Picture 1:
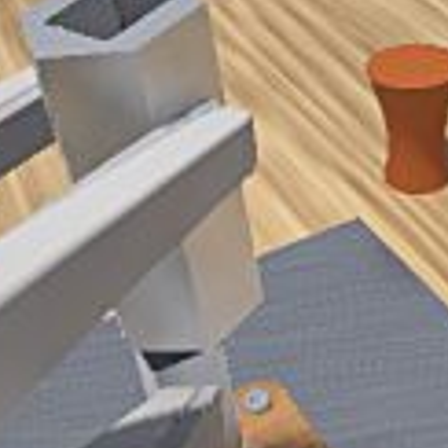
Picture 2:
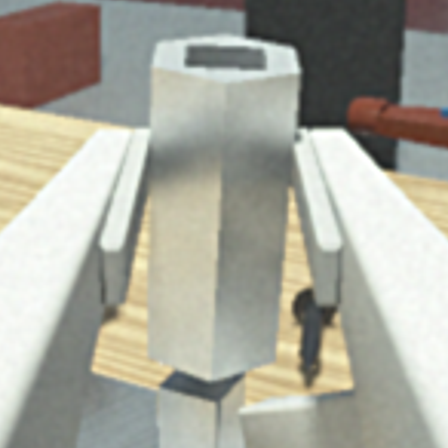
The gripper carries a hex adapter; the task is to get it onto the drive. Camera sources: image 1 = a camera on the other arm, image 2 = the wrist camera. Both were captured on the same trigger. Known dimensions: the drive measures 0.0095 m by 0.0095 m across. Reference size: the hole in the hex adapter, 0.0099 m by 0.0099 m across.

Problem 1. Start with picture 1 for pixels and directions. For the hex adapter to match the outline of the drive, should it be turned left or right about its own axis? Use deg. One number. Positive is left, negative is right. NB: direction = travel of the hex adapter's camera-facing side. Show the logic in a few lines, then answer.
Across its leading end, its midline runs from (134, 349) to (233, 255)
Matched to the drive, that would run from (116, 332) to (253, 270)
So it's rolled about 25° right
Answer: 25

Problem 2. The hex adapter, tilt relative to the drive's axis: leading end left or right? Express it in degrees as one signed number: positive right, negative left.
2

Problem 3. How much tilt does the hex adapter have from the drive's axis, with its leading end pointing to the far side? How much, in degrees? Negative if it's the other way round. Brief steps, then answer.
Leading end at (185, 300)
30 mm back along its center line: (131, 97)
If it were straight, that would be at (138, 86)
The difference has a component of 9.0 px to the near side
At about 4.29 px/mm, that's 9.0 / 4.29 = 2.1 mm
Its rear end leans asin(2.1 / 30) = 4° that way, so its leading end points to the far side
Answer: 4

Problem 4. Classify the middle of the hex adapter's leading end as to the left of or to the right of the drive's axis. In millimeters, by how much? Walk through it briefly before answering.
Leading end at (185, 300), drive at (174, 337)
Gap along the axis ≈ 4.8 mm
Pushed straight on, it lands at (192, 329)
Its miss has a component of 19.5 px right
Scale that way ≈ 7.96 px/mm
Offset = 19.5 / 7.96 = 2.4 mm
Answer: 2.4 mm right
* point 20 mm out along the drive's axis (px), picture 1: (142, 206)
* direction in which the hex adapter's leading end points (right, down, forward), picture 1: [0.05, 0.65, 0.76]
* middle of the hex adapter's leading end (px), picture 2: (211, 341)
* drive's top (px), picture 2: (202, 379)
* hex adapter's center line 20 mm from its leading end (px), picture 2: (218, 212)
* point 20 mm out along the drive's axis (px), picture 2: (203, 247)
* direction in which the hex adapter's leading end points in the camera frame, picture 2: [-0.05, 0.93, 0.36]
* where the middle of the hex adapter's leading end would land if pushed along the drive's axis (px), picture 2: (211, 371)

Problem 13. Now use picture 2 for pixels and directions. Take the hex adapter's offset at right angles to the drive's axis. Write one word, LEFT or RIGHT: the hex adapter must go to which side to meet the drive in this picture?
LEFT

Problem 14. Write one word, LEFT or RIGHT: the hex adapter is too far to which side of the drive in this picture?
RIGHT

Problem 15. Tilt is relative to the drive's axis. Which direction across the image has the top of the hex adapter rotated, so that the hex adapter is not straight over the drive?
Right
